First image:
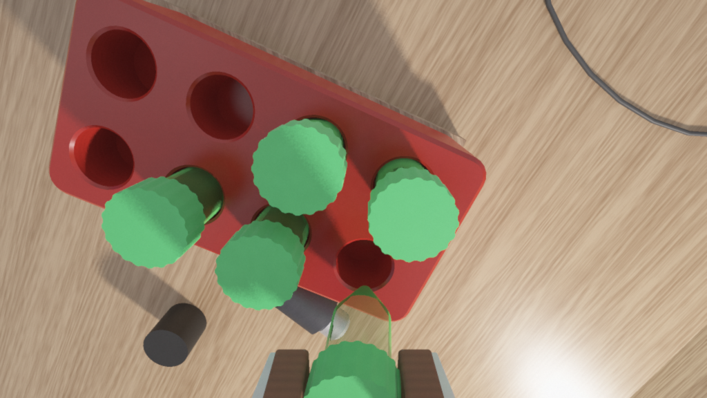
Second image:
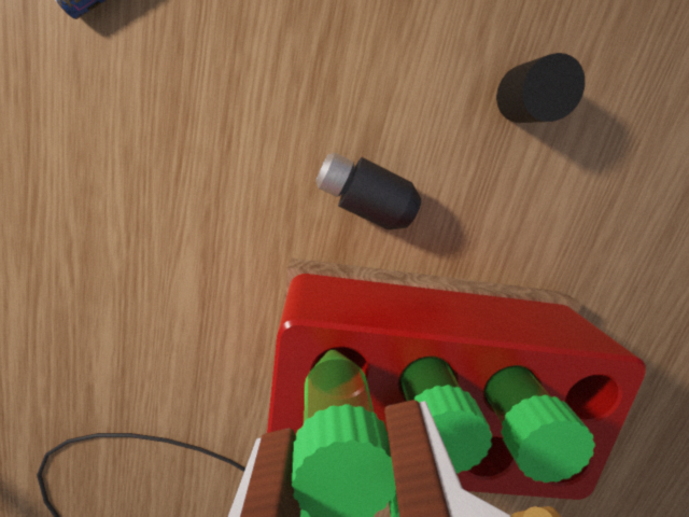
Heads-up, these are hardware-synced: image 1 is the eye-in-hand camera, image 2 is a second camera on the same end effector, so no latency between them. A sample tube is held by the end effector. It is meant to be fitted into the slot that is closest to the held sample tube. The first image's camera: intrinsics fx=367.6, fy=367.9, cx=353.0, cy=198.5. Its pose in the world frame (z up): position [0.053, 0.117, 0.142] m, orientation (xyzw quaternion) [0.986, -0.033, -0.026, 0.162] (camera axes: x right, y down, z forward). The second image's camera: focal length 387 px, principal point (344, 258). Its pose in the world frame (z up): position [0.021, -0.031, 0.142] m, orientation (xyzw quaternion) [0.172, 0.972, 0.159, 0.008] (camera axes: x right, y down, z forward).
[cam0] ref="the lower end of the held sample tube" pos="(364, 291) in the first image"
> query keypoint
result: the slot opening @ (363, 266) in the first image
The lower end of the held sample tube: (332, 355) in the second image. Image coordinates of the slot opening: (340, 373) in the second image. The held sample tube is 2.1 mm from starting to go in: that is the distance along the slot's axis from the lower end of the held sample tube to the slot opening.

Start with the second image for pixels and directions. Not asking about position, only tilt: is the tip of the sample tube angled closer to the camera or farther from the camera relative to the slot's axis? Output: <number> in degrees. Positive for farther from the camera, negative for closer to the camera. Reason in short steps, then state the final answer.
If it were straight, the sample tube would be seen about 32° from end-on
It's seen about 32° from end-on
Its rear end leans 32 - 32 = 0°
So: 0

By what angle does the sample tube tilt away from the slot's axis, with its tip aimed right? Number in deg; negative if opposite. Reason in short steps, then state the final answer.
Tip at (332, 355)
50 mm back along its center line: (344, 470)
If it were straight, that would be at (334, 473)
The difference has a component of 10.1 px right
At about 4.26 px/mm, that's 10.1 / 4.26 = 2.4 mm
Its rear end leans asin(2.4 / 50) = 3° that way, so its tip points left
So: -3

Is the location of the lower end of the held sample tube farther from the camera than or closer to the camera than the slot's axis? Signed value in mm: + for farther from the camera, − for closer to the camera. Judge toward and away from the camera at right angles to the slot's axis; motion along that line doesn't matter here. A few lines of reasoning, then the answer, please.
The second image: tip at (332, 355), slot at (340, 373)
The first image: tip at (364, 291), slot at (363, 266)
Let g be the gap along the axis, d the offset away from the second image's camera, and s the offset to the right in the second image
s ≈ -2.7 mm
In the second image it looks -6.2 mm out along the axis: 0.57 g + 0.82 d + 0.01 s = -6.2
In the first image it looks 9.2 mm out along the axis: 0.49 g - 0.85 d - 0.2 s = 9.2
Solving: g = 2.1 mm, d = -9.0 mm
So: -9.0
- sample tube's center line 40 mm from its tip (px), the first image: (355, 372)
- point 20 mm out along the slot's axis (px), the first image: (363, 297)
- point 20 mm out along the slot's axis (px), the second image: (342, 410)
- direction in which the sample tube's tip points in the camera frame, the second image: [-0.09, -0.30, 0.95]
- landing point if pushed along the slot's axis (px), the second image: (332, 352)
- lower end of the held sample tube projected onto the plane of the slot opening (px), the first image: (364, 288)

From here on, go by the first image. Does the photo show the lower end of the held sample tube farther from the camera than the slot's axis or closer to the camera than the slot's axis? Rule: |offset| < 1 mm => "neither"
farther

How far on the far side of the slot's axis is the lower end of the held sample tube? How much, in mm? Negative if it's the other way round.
9.3
